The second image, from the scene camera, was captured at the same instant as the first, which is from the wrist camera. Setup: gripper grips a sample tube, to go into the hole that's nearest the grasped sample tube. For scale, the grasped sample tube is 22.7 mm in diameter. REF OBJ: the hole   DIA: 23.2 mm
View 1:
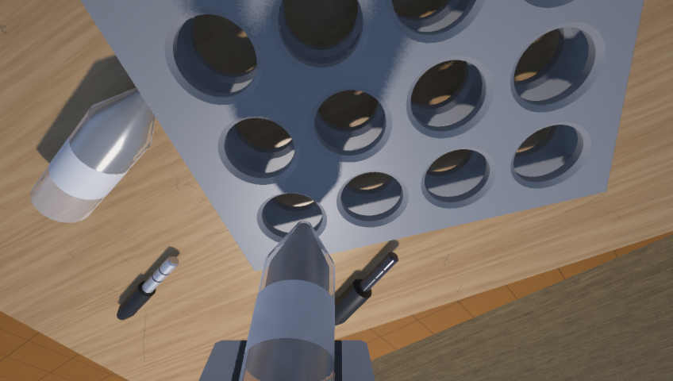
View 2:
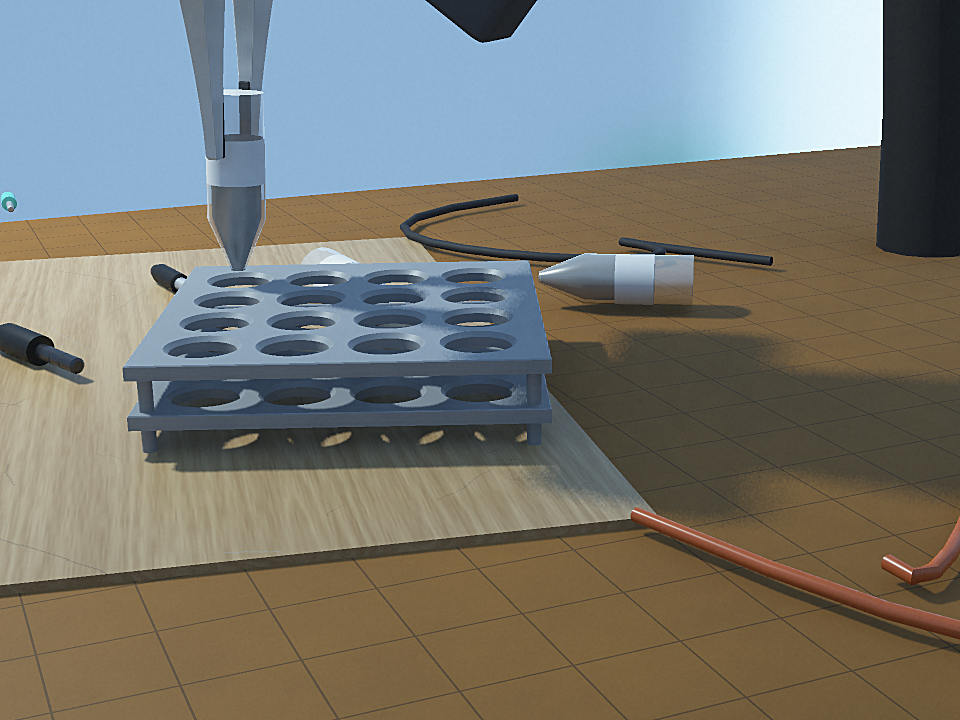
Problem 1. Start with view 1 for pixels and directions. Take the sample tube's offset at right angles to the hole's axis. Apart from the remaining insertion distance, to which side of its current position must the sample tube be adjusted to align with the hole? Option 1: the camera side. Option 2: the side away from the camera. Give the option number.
2
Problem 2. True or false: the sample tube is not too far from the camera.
True
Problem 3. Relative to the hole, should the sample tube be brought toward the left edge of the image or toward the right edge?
It should be brought toward the left edge.
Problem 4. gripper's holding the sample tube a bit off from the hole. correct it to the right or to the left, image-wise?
to the left
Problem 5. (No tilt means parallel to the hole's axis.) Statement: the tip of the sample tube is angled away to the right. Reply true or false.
true
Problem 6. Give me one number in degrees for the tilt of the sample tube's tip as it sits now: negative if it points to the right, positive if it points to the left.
-2.0°
